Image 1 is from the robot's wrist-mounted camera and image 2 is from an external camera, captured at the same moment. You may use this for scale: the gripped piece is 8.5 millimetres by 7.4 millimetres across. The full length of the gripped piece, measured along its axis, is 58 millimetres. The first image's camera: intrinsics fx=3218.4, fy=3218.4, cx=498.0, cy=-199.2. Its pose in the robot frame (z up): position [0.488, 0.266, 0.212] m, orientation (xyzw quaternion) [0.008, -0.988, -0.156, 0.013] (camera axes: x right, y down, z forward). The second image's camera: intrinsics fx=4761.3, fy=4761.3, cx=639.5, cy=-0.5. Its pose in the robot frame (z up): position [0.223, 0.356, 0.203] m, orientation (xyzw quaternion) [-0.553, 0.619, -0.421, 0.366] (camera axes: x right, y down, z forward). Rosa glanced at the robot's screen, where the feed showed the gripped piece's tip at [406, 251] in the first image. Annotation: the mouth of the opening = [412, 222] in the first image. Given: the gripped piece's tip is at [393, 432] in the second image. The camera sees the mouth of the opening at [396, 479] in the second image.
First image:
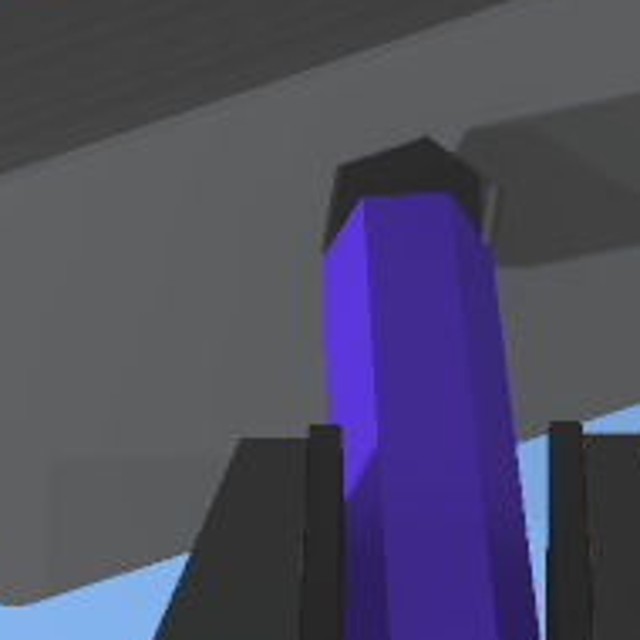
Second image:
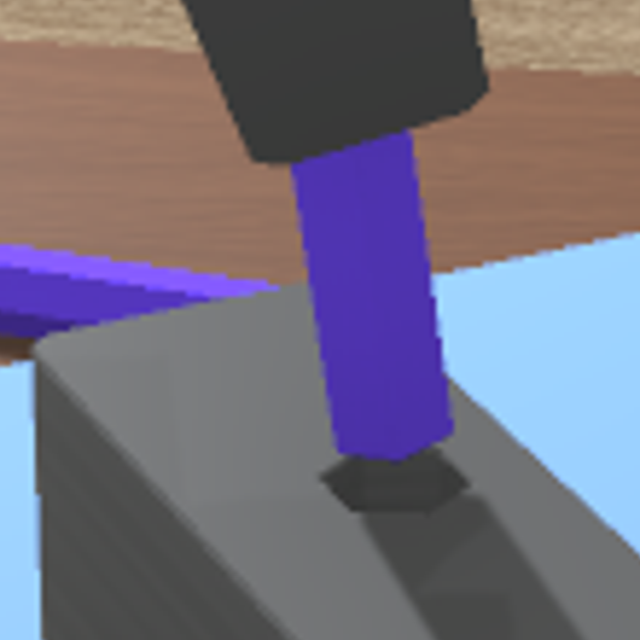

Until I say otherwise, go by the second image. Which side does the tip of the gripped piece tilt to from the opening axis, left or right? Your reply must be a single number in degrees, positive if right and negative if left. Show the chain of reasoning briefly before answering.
Tip at [393, 432]
10 mm back along its center line: [372, 293]
If it were straight, that would be at [392, 288]
The difference has a component of 20.0 px left
At about 16.28 px/mm, that's 20.0 / 16.28 = 1.2 mm
Its tail end leans asin(1.2 / 10) = 7° that way, so its tip points right
=> 7

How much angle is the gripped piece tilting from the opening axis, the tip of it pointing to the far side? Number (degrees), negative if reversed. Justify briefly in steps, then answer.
If it were straight, the gripped piece would be seen about 63° from end-on
It's seen about 59° from end-on
Its tail end leans 63 - 59 = 4° to the near side, so its tip points to the far side
=> 4

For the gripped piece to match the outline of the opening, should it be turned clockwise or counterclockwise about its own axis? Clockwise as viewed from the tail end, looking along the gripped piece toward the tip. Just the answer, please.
Counterclockwise
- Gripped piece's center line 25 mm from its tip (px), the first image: [432, 574]
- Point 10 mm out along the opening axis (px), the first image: [412, 312]
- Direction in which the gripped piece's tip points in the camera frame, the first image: [-0.07, -0.43, 0.90]
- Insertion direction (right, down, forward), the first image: [-0.02, -0.31, 0.95]
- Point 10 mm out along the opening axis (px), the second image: [395, 335]
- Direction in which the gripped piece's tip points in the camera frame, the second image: [0.11, 0.89, 0.43]
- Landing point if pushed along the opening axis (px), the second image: [393, 477]
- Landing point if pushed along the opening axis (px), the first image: [406, 224]
